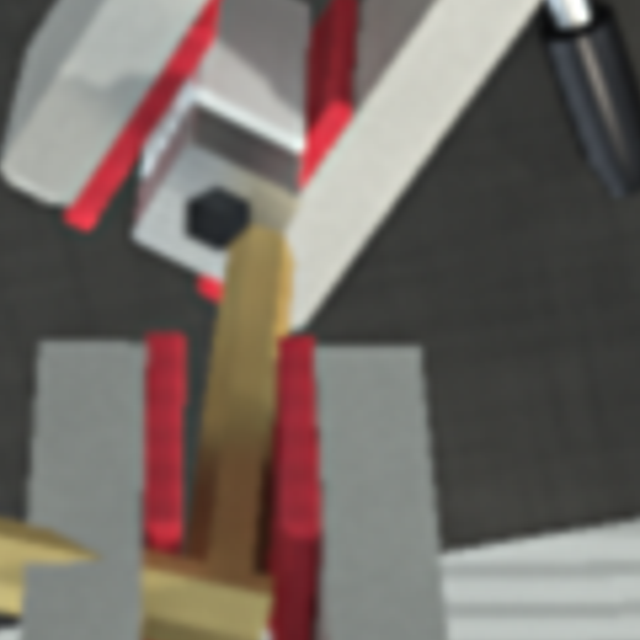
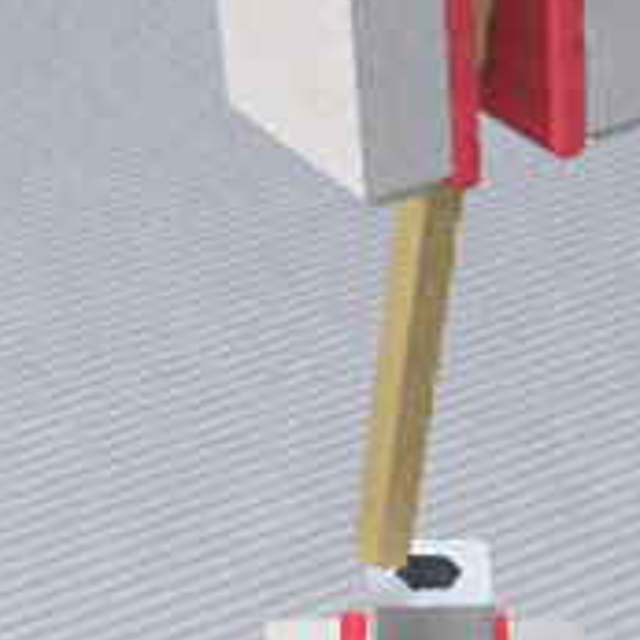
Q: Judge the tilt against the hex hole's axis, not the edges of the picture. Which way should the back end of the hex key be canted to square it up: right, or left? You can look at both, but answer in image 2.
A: It should be canted left.
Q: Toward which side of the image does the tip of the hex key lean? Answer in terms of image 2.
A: Left
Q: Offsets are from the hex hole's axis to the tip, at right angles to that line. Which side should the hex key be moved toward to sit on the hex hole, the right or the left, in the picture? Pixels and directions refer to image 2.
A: right
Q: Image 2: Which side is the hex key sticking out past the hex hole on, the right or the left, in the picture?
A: left
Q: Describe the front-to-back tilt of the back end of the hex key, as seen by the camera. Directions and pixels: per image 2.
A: Leaning toward the camera
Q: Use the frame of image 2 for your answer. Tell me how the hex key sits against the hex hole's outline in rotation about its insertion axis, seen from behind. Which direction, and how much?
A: Counterclockwise, 16 degrees
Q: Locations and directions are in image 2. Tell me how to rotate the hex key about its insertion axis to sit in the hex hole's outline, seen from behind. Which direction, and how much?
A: Clockwise, 16 degrees
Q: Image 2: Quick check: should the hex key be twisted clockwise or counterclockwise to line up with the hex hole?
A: clockwise
